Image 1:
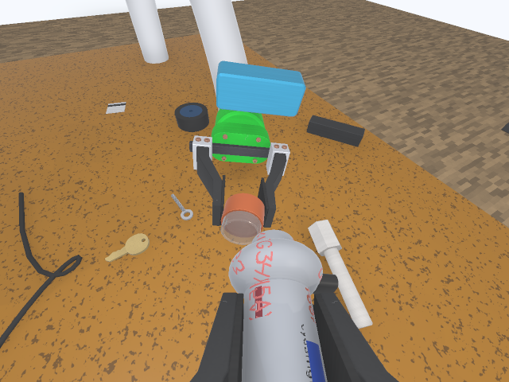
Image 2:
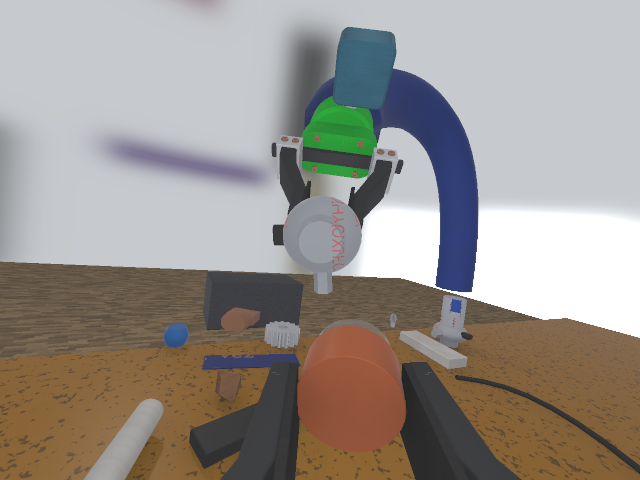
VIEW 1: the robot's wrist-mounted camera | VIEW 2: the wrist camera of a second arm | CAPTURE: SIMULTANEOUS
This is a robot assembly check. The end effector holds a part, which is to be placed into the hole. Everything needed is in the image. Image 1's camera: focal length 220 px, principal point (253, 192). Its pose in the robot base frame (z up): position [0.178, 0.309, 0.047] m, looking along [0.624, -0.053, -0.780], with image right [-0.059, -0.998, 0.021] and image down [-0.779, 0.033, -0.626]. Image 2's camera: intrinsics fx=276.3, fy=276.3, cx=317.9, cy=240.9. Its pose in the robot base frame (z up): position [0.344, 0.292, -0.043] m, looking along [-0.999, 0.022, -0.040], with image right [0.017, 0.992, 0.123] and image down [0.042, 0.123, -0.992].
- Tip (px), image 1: (272, 242)
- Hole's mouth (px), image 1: (240, 233)
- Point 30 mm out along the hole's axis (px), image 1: (232, 275)
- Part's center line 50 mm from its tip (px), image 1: (283, 380)
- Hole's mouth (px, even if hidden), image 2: (352, 353)
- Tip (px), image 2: (320, 242)
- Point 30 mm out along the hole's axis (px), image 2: (355, 314)
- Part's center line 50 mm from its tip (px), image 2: (325, 224)
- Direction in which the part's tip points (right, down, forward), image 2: [-0.07, 0.22, -0.97]
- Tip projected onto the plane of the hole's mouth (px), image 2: (306, 259)
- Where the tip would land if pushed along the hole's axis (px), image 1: (274, 201)
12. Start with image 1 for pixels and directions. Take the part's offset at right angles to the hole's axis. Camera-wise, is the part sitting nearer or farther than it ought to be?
nearer
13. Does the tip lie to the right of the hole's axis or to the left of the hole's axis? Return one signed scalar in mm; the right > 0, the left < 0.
18
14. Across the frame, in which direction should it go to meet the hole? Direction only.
left
